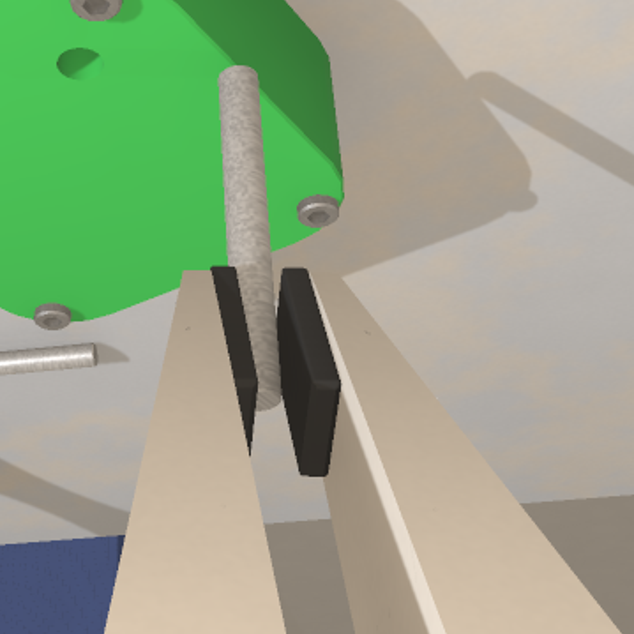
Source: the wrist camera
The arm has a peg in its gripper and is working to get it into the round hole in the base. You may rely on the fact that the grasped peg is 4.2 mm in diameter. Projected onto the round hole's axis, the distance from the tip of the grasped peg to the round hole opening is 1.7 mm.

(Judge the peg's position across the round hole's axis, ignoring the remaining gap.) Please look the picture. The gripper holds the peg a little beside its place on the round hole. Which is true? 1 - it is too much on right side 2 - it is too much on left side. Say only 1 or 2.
1

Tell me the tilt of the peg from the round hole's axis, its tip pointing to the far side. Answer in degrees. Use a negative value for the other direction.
0

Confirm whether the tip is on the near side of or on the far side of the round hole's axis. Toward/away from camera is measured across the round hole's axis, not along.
far side

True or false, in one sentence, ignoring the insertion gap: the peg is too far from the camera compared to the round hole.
True, it is too far from the camera.
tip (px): [238, 77]
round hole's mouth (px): [80, 64]
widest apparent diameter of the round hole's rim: 47 px
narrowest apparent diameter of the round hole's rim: 32 px
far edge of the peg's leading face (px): [237, 90]
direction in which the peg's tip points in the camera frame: [0.01, -0.84, 0.54]
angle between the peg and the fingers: 28°
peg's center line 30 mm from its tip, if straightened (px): [253, 323]
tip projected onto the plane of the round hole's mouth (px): [237, 65]
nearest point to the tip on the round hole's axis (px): [80, 76]
